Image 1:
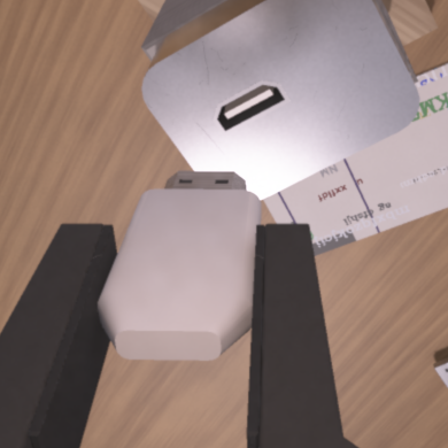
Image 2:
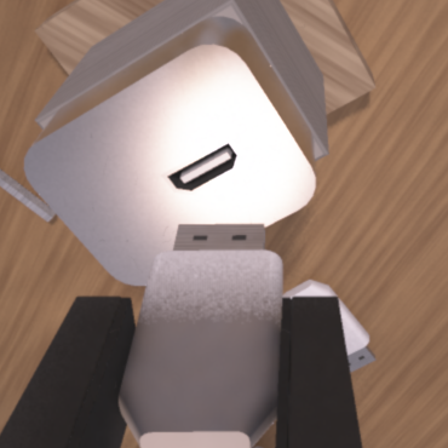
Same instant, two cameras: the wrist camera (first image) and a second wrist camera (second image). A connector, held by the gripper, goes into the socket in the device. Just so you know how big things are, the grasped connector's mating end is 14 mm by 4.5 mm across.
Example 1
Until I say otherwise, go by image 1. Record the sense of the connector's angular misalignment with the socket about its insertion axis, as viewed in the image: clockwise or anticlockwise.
clockwise

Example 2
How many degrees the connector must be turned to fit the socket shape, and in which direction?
30° counterclockwise

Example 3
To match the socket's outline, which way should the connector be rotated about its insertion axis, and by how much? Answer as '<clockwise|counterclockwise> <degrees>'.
counterclockwise 30

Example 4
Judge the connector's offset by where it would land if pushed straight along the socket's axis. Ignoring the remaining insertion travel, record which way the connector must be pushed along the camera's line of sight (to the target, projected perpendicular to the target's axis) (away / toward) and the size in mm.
Toward, 3 mm

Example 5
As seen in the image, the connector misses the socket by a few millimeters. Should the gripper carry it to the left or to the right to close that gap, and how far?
To the right, 6 mm

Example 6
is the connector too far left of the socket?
yes

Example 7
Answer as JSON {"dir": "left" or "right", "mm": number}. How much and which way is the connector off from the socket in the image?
{"dir": "left", "mm": 6}

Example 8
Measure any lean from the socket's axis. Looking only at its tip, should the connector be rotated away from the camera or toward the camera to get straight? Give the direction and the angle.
Toward the camera, 3°

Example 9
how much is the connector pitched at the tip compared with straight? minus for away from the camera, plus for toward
-3°

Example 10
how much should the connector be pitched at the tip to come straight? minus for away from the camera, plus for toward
+3°
